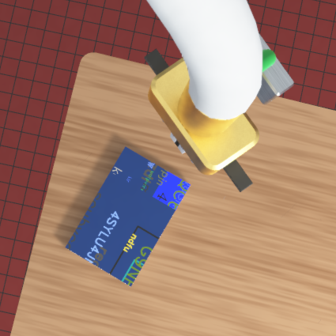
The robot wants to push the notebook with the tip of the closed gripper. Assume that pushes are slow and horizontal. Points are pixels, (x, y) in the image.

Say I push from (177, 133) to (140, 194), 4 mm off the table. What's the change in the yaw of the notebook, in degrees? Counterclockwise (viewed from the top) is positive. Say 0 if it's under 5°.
0
